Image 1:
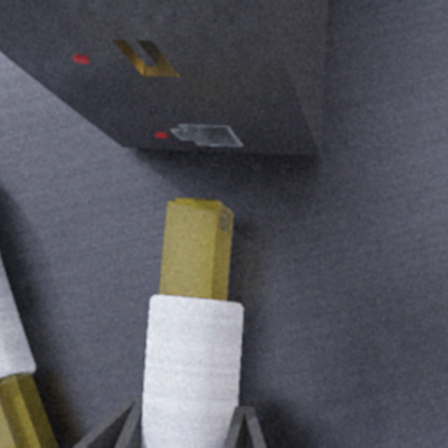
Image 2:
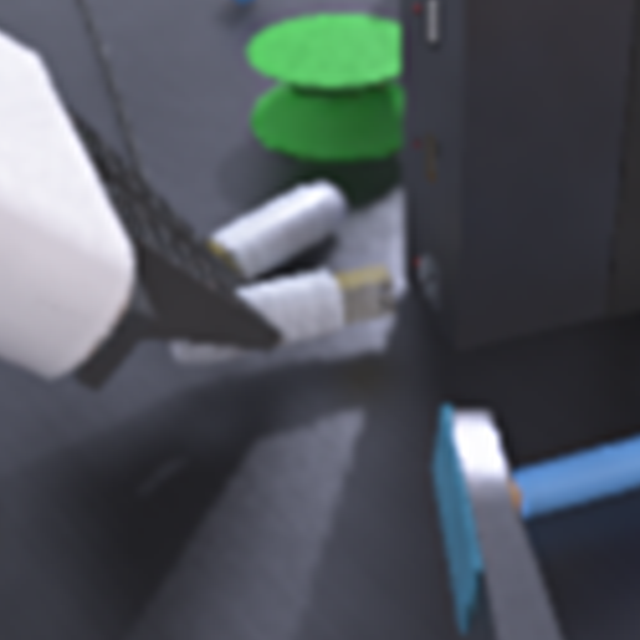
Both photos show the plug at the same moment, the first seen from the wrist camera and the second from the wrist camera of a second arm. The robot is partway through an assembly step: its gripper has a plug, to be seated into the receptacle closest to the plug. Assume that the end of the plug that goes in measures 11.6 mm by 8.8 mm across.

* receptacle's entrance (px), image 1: (212,135)
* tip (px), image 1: (205,204)
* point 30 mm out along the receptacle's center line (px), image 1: (198,325)
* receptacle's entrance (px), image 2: (430,280)
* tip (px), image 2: (389,289)
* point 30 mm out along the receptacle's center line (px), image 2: (319,305)
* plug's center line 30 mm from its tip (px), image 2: (276,314)
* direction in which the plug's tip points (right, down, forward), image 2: [0.96, -0.25, 0.14]
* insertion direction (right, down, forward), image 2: [0.96, -0.25, 0.15]
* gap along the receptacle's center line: 11.2 mm
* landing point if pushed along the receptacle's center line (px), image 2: (430,280)
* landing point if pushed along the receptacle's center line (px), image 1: (211,135)
